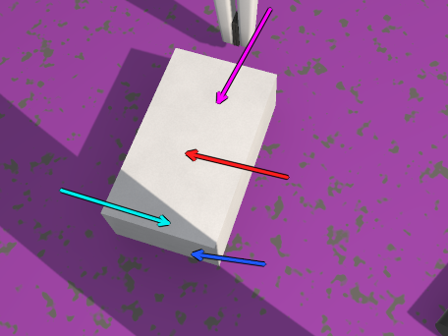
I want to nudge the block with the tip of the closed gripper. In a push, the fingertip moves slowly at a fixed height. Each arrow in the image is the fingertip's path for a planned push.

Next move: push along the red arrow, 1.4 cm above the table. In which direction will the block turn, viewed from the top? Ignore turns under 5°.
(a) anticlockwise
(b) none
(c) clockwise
b
